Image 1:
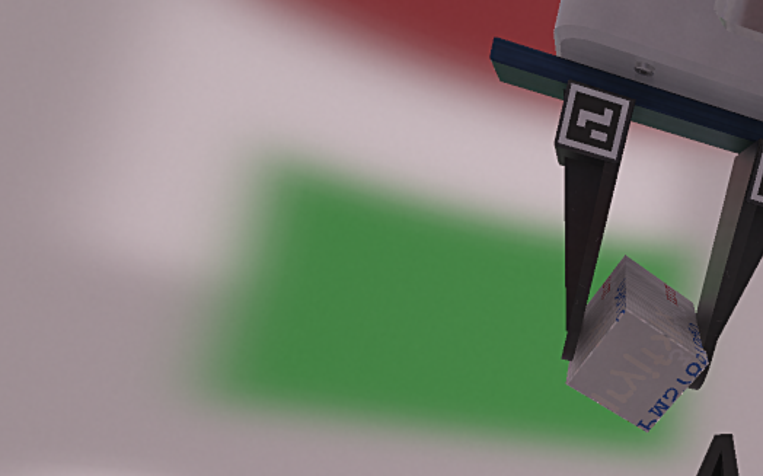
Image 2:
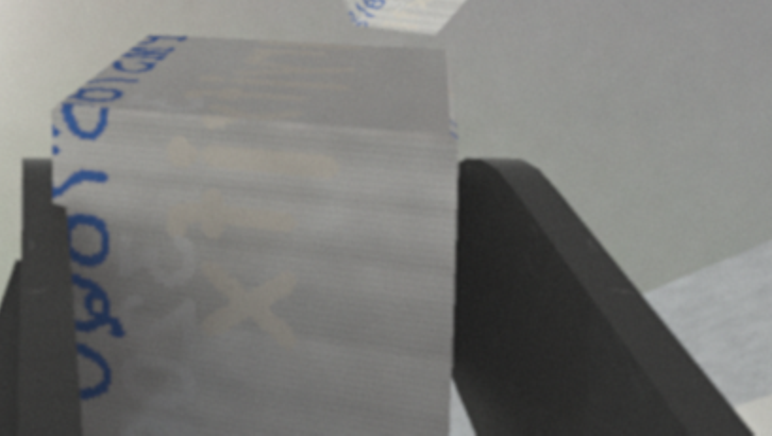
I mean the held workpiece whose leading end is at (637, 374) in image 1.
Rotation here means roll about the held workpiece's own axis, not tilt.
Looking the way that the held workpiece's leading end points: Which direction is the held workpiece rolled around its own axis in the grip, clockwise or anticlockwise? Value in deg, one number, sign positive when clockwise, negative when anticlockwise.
-22
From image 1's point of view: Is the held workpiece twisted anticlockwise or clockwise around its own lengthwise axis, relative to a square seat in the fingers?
Clockwise
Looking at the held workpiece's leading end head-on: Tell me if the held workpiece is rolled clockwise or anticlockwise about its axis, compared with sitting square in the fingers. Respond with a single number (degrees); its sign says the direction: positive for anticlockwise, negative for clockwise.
-22
